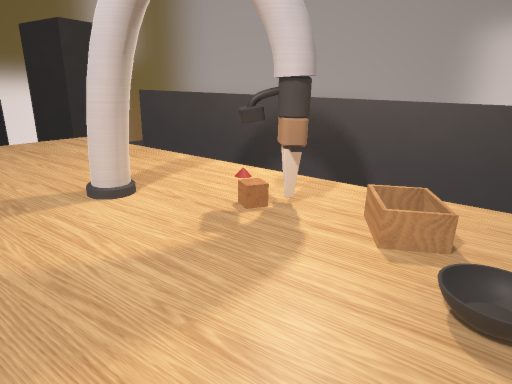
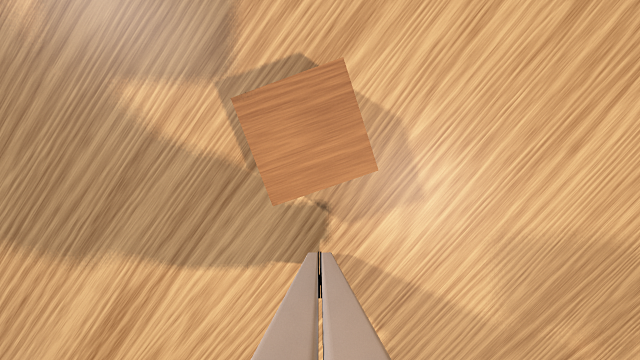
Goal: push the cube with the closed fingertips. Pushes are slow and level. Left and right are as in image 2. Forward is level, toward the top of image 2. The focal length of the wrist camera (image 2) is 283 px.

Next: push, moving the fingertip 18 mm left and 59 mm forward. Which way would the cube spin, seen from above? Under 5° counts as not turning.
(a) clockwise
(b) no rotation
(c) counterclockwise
a

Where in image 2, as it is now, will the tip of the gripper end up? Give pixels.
(282, 151)

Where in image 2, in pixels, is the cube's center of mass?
(308, 133)
